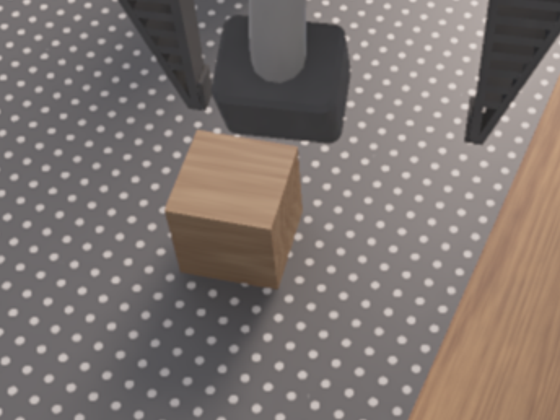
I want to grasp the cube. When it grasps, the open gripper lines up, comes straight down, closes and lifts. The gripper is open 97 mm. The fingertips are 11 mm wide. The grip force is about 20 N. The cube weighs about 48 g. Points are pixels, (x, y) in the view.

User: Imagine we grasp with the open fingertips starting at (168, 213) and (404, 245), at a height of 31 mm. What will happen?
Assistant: It's held firmly, and lifts cleanly.
